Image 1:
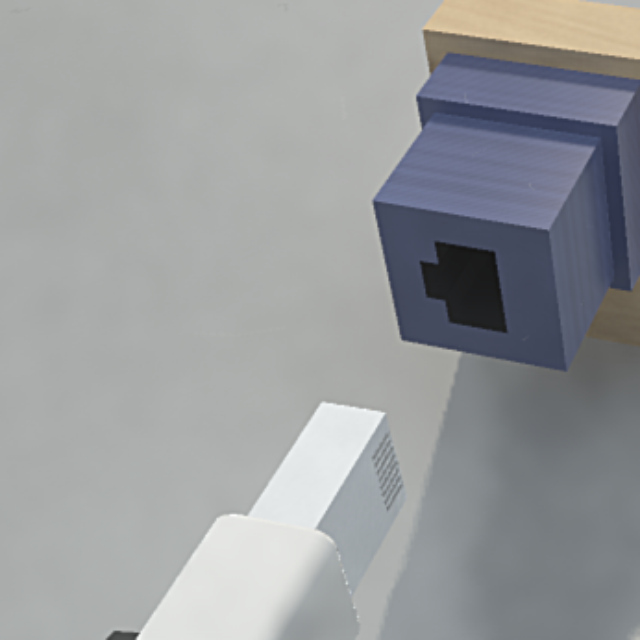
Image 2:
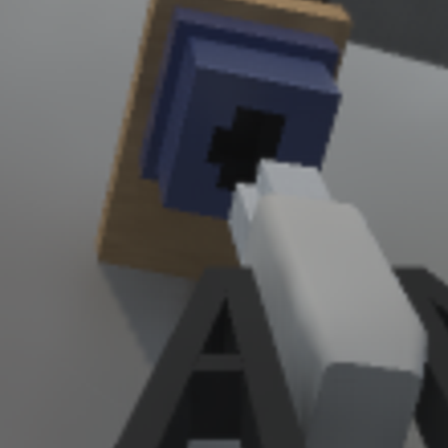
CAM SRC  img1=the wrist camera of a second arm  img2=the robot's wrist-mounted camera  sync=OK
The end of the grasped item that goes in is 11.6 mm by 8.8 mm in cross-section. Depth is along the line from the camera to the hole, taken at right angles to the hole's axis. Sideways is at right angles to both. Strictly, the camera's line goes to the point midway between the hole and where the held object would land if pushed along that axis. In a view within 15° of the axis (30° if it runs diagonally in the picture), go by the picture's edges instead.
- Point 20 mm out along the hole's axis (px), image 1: [391, 422]
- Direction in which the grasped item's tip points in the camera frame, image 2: [-0.01, -0.38, 0.93]
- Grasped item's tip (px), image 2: [277, 208]
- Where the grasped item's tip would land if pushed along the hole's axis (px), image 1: [469, 277]
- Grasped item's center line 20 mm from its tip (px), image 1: [264, 617]

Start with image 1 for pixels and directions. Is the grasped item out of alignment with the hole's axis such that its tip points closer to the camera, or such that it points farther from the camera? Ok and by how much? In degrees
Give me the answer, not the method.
Farther, 1°

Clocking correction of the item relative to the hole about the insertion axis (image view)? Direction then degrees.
CW 2 deg

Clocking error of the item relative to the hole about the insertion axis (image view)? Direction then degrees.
CCW 2 deg

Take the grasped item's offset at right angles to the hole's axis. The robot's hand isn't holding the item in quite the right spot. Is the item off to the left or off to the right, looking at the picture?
It's off to the left.

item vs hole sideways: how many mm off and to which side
1 mm, left
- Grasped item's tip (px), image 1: [366, 448]

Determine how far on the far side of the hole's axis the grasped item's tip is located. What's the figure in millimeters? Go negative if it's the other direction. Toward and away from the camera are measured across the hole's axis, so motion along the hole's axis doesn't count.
-1

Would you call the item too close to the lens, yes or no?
Yes
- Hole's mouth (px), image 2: [250, 152]
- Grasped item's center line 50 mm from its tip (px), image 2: [359, 414]
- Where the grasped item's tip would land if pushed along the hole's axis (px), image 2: [253, 141]
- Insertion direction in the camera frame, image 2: [0.00, -0.39, 0.92]
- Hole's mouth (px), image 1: [471, 287]
